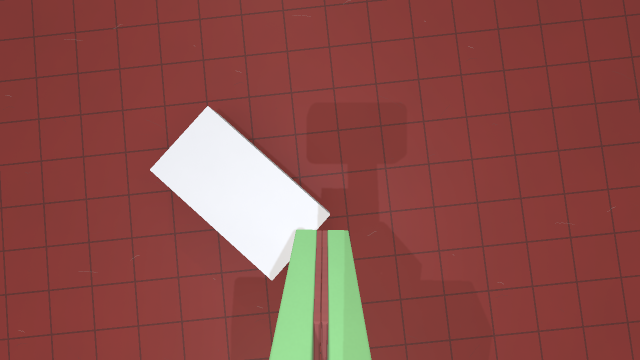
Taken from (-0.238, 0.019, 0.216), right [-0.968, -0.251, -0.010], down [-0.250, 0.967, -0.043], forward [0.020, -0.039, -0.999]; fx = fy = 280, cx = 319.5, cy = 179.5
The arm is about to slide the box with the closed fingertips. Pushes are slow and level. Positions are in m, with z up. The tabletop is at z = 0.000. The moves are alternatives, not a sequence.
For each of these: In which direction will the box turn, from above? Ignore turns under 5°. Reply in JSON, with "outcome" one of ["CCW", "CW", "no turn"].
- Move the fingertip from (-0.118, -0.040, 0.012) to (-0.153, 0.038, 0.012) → {"outcome": "CCW"}
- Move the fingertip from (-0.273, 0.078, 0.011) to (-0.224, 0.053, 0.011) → {"outcome": "no turn"}
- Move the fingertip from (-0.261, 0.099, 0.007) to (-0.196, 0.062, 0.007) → {"outcome": "CW"}
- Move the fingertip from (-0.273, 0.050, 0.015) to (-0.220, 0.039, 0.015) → {"outcome": "no turn"}
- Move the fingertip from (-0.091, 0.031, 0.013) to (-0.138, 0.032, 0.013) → {"outcome": "no turn"}
